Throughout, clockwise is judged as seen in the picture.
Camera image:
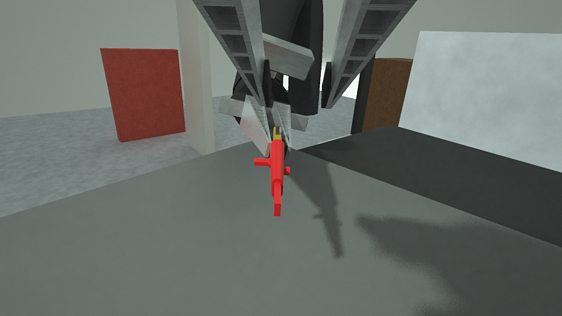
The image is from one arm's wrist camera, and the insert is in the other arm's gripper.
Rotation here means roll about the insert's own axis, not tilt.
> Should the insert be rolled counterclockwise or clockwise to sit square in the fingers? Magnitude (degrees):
Clockwise, 13°
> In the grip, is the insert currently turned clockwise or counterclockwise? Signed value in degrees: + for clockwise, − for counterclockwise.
-13
